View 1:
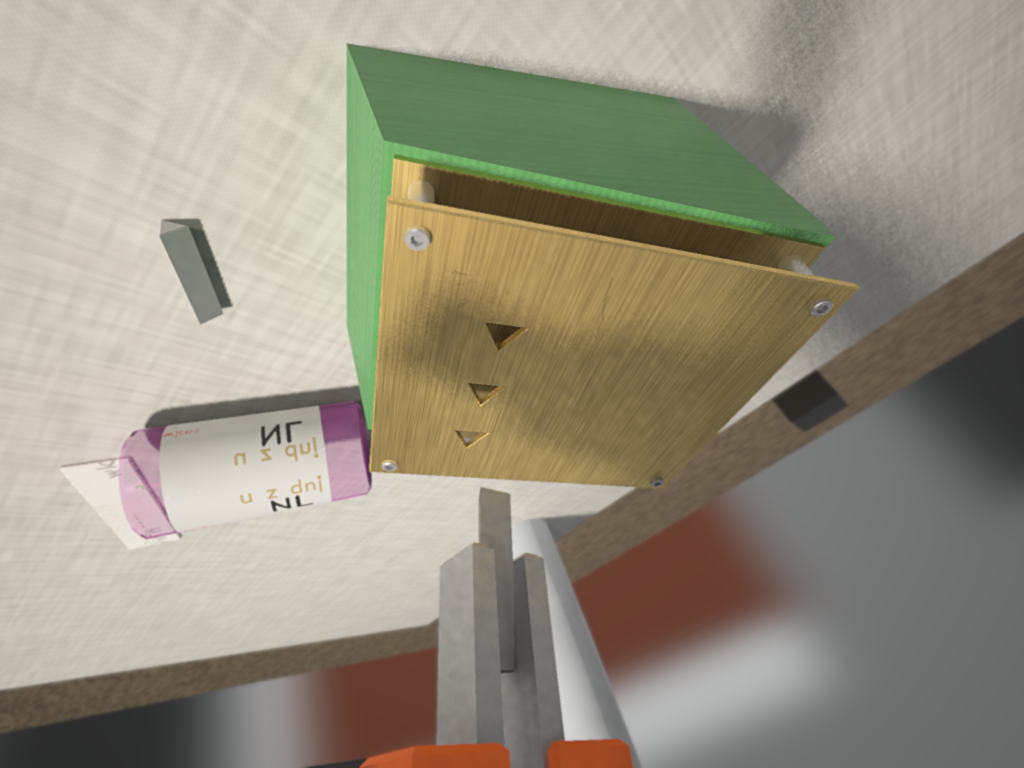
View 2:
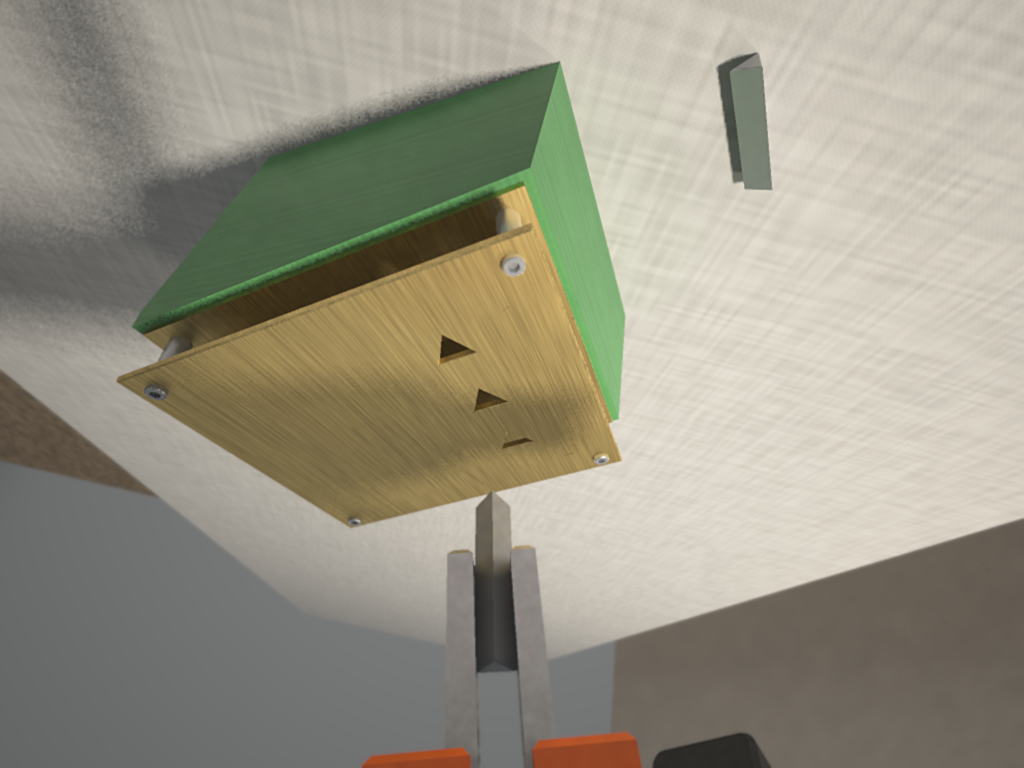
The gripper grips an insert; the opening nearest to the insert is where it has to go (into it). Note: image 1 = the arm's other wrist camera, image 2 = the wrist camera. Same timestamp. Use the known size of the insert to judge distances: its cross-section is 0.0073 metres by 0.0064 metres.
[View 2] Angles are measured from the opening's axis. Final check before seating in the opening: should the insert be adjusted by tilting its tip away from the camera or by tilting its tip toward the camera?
It should be adjusted by tilting its tip 6° toward the camera.

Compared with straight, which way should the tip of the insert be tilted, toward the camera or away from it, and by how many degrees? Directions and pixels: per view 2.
Toward the camera, 6°

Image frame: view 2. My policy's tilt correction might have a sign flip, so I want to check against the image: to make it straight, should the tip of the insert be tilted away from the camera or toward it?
The tip should be tilted toward the camera.

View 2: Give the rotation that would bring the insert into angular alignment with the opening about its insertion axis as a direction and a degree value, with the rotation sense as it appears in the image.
anticlockwise 21 deg

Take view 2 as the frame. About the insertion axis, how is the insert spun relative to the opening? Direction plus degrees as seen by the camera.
CW 21°

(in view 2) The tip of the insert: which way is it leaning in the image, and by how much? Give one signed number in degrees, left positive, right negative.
-2°

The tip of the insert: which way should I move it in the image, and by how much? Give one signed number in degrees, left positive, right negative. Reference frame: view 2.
2°

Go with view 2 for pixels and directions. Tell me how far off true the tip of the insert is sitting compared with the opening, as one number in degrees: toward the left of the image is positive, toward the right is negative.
-2°
